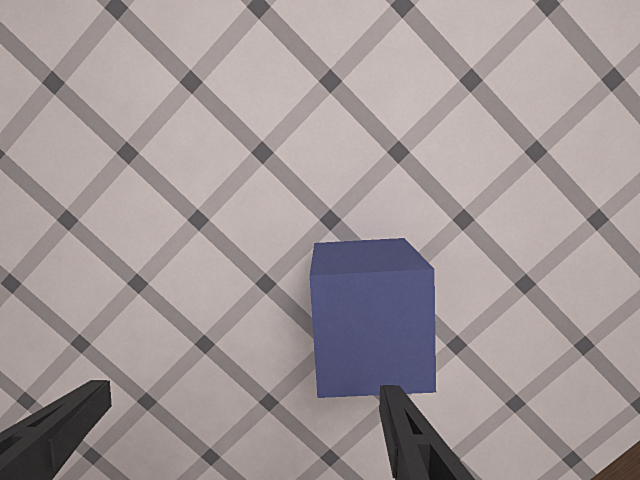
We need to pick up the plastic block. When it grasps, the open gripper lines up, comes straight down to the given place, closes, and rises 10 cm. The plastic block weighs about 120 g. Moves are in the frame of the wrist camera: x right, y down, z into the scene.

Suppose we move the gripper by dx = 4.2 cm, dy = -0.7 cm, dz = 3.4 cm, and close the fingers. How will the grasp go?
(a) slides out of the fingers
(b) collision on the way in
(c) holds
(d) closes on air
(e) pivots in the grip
d
